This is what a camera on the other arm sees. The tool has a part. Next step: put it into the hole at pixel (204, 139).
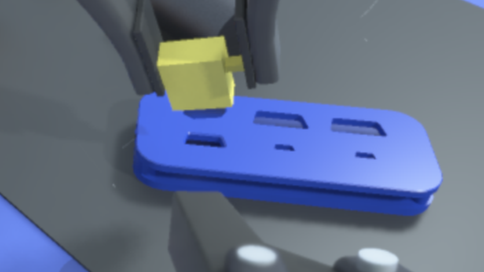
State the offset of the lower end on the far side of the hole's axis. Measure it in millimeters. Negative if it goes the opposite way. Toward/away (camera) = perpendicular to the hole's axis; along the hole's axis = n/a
-12.4
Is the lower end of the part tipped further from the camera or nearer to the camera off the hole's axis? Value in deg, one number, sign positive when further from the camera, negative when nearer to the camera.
21
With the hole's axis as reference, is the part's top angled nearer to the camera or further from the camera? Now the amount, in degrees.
21° nearer
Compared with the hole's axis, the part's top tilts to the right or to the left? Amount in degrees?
16° left
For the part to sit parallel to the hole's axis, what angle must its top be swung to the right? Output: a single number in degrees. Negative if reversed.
16
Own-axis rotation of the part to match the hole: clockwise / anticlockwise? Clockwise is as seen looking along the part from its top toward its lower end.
Anticlockwise
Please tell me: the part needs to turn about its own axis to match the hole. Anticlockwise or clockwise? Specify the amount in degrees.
5° anticlockwise
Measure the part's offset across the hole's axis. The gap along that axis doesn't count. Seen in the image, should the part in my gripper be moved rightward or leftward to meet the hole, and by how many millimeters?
Rightward, 0.9 mm
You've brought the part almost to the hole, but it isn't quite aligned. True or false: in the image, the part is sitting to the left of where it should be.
True
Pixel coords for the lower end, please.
[207, 113]
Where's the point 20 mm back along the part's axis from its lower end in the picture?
[196, 74]
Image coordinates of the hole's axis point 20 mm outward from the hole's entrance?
[215, 92]
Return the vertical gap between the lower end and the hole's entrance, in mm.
20.0
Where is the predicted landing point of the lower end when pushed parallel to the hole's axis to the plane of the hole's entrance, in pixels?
[197, 160]
